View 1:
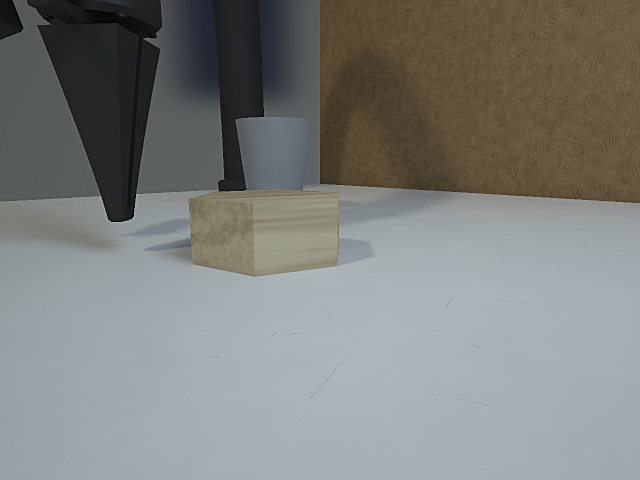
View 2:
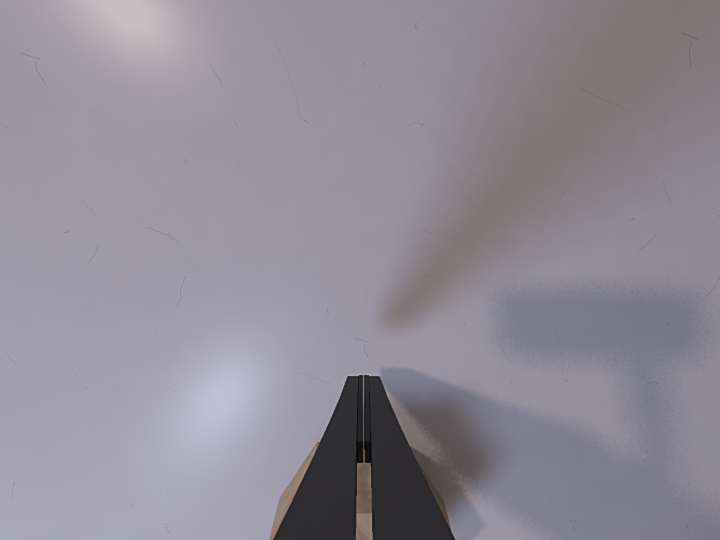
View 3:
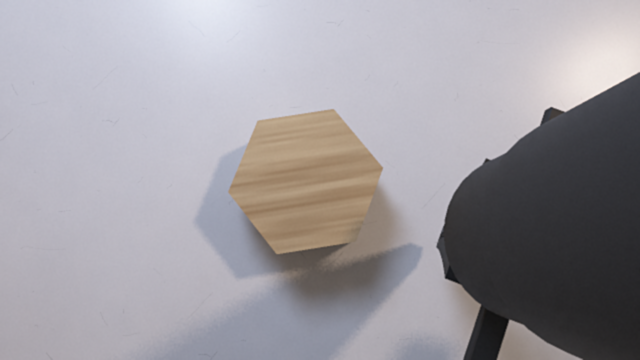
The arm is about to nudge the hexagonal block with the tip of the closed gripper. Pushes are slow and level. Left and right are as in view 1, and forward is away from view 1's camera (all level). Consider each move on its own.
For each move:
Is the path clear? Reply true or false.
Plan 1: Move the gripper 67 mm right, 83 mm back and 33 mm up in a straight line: true
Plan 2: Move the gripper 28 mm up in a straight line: true
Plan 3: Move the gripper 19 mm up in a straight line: true
